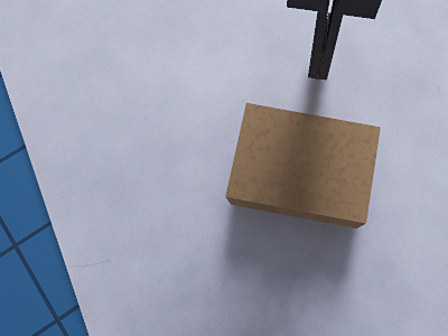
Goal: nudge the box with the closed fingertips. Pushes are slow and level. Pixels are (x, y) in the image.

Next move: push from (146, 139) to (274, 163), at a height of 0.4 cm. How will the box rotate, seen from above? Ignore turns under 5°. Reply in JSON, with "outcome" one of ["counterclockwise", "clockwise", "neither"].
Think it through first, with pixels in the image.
In the image, it goes mostly right.
The center of mass is at (303, 167).
The push's line passes through the center of mass.
Pushing right, through the center of mass, slides it with almost no turn.
Answer: {"outcome": "neither"}
